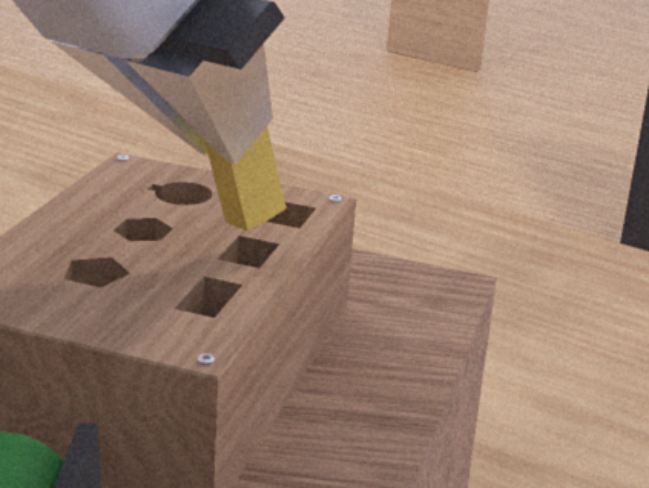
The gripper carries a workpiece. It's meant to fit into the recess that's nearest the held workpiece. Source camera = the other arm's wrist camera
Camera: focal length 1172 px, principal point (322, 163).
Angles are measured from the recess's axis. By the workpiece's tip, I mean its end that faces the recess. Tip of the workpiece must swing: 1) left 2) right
1

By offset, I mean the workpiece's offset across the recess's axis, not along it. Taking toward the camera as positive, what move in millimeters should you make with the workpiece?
3 mm

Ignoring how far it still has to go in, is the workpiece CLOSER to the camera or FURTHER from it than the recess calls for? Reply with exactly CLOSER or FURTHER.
FURTHER

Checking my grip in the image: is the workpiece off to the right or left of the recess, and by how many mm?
Right, 2 mm

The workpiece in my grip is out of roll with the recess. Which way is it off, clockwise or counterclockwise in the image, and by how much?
Clockwise, by 29°.

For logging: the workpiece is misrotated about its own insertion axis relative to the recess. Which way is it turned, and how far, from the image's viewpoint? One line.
clockwise 29 degrees

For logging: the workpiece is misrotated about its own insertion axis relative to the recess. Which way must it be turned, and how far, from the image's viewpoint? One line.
counterclockwise 29 degrees

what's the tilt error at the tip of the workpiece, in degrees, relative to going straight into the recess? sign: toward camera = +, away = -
-3°

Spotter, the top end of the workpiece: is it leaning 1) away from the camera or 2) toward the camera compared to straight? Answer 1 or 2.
2
